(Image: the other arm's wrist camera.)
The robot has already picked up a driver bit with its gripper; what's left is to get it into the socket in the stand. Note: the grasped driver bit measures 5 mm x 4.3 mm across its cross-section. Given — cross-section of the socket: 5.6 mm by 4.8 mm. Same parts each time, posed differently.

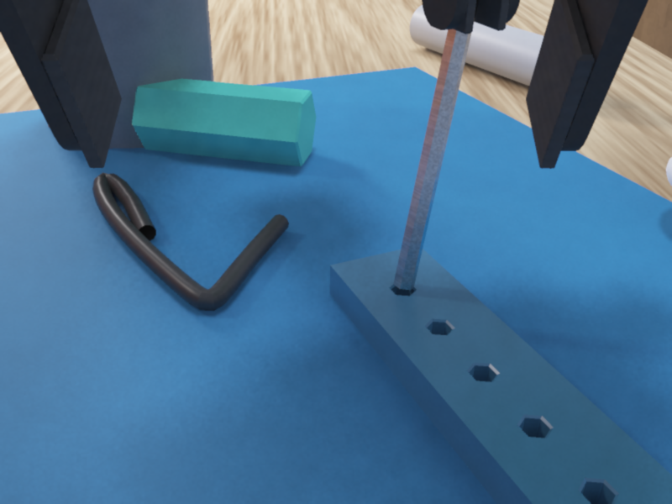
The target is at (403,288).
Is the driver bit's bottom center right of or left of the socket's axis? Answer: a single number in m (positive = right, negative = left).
0.0001
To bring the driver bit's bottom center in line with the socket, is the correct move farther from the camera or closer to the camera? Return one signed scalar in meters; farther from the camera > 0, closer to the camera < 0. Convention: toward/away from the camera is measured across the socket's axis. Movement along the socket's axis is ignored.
-0.0001
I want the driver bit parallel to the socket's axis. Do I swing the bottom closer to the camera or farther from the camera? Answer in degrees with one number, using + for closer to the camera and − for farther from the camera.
-9
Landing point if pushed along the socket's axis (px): (403,288)
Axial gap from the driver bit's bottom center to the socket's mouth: 0.0006 m

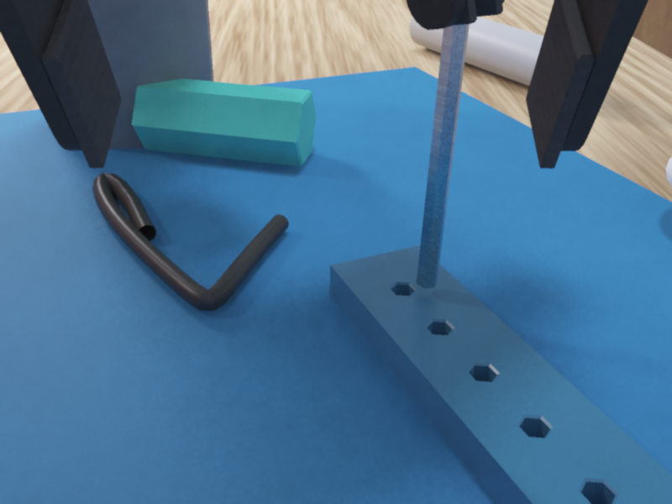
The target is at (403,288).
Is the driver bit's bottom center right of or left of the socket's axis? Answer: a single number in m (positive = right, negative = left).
0.0054
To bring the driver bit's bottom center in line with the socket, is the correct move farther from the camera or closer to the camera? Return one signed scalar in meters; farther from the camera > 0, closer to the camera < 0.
0.0005
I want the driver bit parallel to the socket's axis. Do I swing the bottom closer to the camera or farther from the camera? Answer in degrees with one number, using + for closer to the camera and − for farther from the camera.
0
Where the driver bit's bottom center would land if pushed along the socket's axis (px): (425,292)
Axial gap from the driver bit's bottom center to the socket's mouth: 0.0024 m

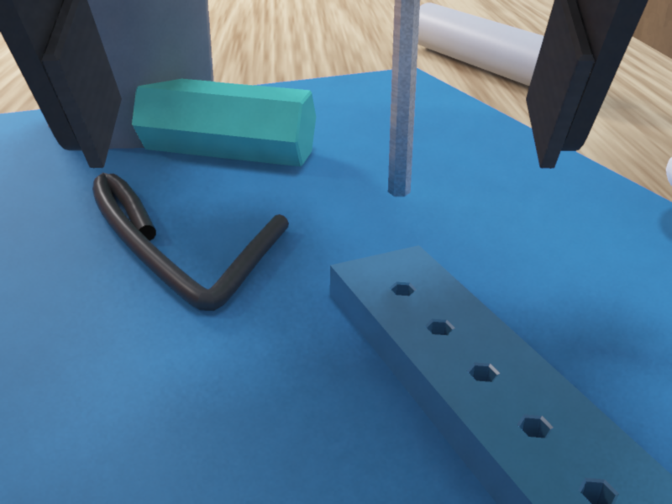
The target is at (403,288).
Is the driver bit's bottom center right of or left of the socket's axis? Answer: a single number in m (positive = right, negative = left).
-0.0025
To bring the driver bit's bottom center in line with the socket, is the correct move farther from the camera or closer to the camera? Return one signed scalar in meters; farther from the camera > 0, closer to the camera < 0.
-0.0026
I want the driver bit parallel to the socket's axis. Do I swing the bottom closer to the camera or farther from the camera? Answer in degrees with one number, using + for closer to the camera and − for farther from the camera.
-2
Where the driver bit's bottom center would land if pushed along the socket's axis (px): (392,281)
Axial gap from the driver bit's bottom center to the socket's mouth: 0.0233 m

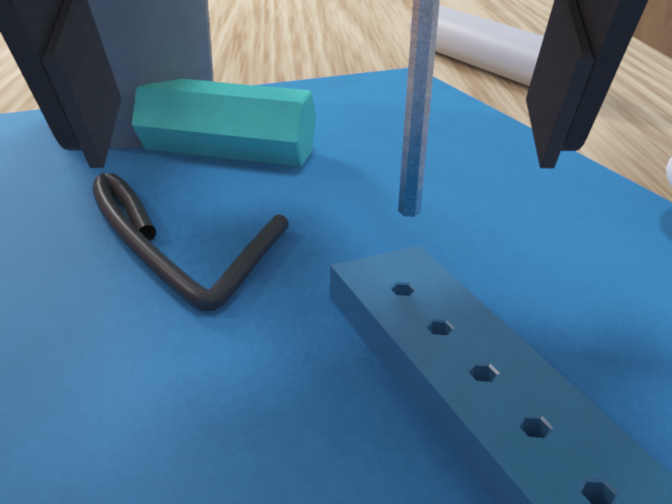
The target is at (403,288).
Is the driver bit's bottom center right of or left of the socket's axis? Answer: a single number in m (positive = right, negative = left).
0.0000
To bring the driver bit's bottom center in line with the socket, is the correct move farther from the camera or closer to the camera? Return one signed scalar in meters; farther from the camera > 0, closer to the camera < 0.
0.0000
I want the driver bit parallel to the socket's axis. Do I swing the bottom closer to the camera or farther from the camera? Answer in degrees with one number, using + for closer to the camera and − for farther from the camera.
0
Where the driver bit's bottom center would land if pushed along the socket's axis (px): (403,288)
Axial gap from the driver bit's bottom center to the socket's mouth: 0.0201 m

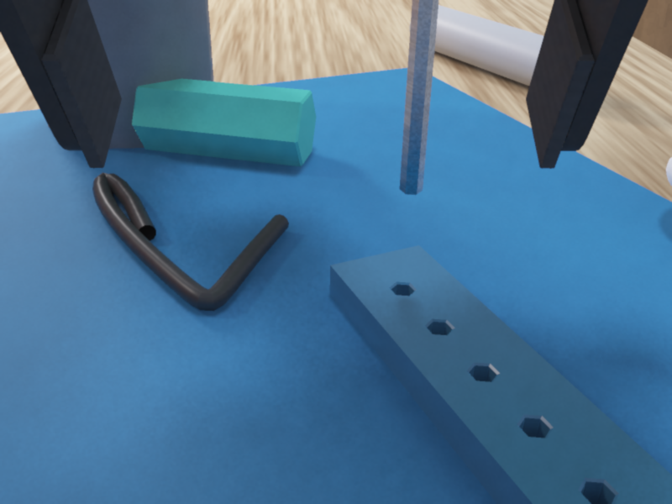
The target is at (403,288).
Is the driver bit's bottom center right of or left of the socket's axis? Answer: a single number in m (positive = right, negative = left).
0.0000
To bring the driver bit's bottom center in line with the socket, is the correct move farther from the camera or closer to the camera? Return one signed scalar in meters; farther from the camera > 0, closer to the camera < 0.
0.0000
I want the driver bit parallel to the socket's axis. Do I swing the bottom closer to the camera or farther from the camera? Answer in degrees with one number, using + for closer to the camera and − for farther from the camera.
0
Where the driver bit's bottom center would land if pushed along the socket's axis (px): (402,288)
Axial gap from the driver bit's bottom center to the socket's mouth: 0.0254 m

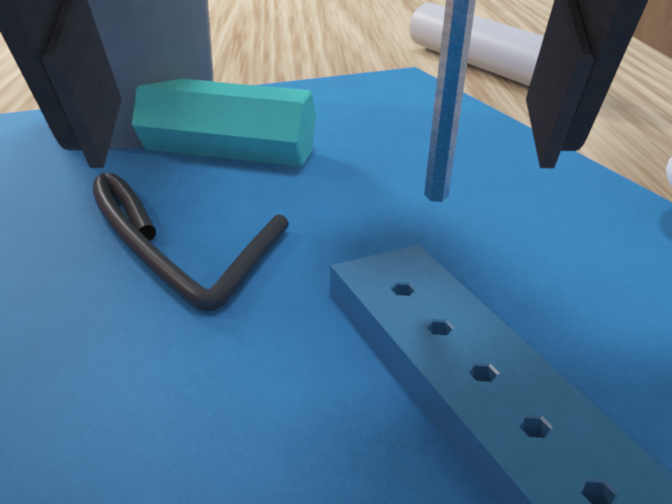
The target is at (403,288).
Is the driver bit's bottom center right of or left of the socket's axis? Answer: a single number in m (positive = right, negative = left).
0.0054
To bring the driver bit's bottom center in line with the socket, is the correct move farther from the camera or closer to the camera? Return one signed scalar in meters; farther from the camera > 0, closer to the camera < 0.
0.0078
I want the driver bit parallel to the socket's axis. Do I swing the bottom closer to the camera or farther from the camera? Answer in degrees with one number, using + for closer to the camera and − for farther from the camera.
8
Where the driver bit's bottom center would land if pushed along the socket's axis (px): (424,310)
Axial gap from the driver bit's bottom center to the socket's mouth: 0.0283 m

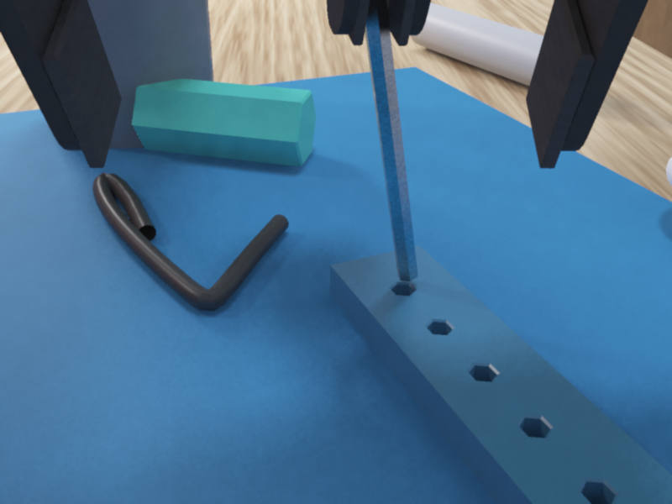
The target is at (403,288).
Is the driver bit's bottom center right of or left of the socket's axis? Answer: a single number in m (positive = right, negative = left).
0.0009
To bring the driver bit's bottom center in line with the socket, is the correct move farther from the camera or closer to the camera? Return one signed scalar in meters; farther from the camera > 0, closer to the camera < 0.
-0.0023
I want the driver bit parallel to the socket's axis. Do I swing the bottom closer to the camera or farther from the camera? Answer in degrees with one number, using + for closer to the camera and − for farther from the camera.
7
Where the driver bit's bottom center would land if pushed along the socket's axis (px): (407,283)
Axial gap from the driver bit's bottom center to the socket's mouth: 0.0022 m

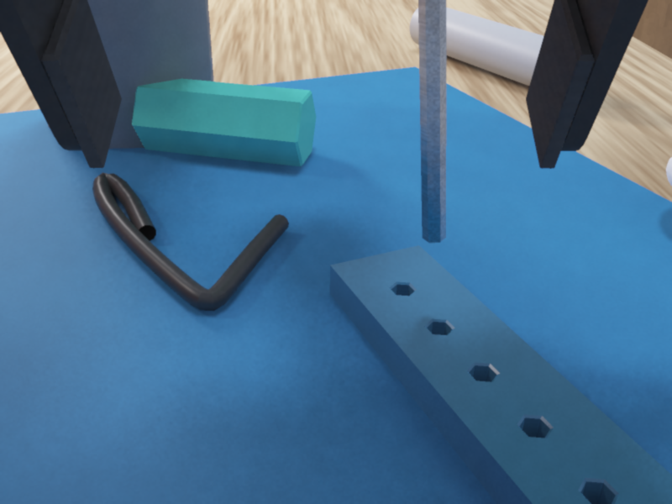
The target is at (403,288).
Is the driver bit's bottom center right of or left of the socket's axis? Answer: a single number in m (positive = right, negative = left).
0.0058
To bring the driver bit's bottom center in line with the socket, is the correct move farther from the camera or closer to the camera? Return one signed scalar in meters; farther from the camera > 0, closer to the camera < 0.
0.0083
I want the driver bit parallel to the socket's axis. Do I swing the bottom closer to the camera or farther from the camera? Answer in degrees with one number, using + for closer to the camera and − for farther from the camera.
-2
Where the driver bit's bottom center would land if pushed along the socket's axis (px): (426,311)
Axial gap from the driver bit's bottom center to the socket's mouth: 0.0187 m
